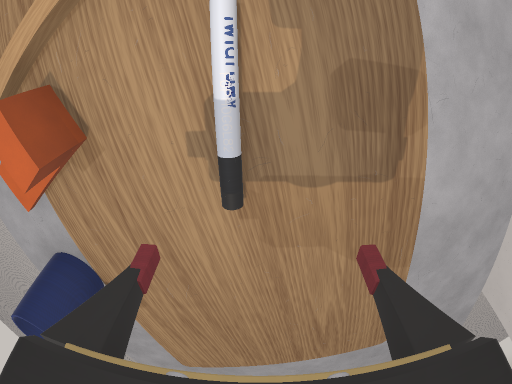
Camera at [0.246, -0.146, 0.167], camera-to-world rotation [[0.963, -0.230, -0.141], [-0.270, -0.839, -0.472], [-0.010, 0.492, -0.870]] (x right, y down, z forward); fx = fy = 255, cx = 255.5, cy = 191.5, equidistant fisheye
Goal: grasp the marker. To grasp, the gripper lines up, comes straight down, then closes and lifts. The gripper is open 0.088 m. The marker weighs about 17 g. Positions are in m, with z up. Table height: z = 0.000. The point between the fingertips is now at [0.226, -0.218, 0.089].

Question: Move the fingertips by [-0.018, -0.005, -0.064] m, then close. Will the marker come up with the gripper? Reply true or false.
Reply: false

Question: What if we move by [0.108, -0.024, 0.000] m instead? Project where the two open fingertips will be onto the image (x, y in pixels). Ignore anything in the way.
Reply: [403, 240] and [508, 228]

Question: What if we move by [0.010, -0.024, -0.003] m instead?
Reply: [201, 279] and [373, 275]
